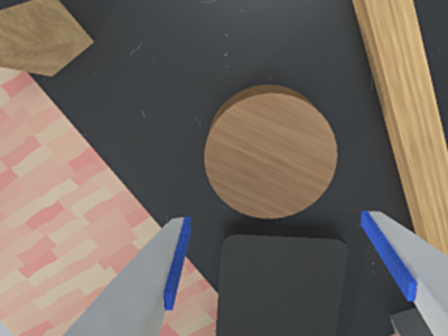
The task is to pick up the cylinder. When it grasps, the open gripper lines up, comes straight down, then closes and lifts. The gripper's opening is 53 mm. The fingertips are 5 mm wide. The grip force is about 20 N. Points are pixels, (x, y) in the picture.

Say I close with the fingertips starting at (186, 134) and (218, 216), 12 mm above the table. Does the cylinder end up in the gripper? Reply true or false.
false
